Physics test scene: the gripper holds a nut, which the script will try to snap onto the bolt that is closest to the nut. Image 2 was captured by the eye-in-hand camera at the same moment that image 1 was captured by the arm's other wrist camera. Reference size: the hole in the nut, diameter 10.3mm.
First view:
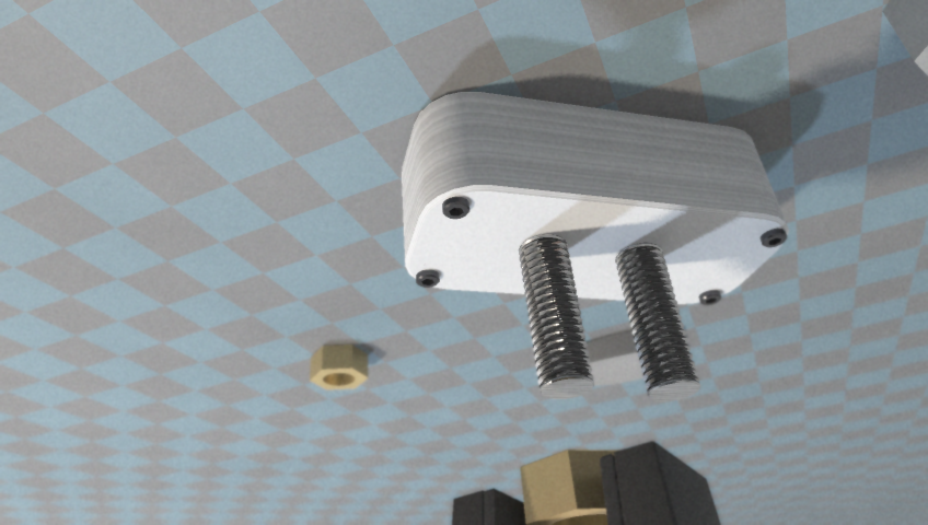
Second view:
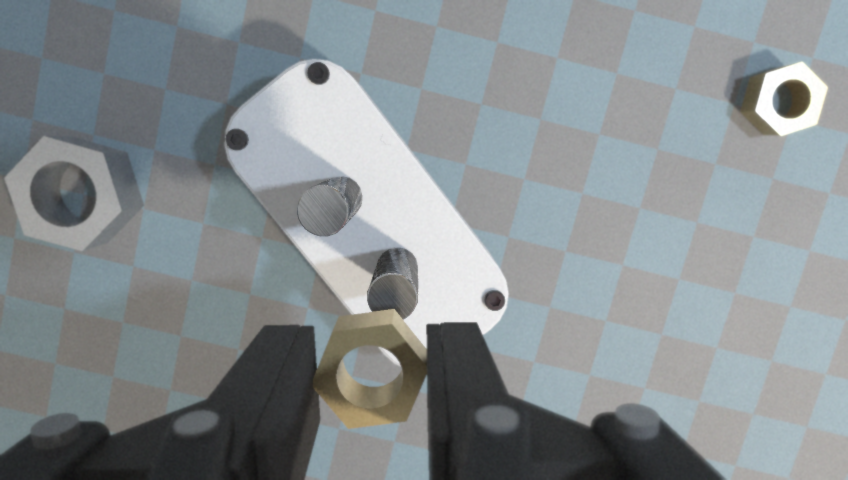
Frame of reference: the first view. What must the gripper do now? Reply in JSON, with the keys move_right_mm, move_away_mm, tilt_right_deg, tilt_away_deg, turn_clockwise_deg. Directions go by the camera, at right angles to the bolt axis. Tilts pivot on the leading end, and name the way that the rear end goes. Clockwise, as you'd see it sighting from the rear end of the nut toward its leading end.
{"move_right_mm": 0.7, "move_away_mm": 6.9, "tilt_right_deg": 0, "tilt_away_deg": 1, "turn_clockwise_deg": 0}
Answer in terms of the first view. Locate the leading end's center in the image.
(576, 466)
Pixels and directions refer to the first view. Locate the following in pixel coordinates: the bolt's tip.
(567, 389)
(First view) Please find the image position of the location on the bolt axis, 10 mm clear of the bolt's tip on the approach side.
(577, 445)
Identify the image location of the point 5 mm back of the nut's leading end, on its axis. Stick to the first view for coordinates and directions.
(581, 499)
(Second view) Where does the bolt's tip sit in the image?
(392, 298)
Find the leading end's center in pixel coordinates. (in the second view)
(373, 357)
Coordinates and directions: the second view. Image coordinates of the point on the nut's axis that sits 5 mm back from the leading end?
(371, 368)
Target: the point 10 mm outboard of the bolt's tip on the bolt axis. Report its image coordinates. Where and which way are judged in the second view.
(389, 312)
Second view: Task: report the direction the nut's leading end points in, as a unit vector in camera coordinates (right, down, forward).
[-0.01, -0.17, 0.99]
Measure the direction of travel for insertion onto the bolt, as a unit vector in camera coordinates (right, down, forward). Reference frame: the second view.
[-0.01, -0.15, 0.99]
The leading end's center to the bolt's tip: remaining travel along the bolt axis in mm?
15.3 mm
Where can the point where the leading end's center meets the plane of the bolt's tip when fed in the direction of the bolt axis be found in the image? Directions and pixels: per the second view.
(379, 330)
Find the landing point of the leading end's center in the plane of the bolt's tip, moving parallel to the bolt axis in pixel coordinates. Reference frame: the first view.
(560, 374)
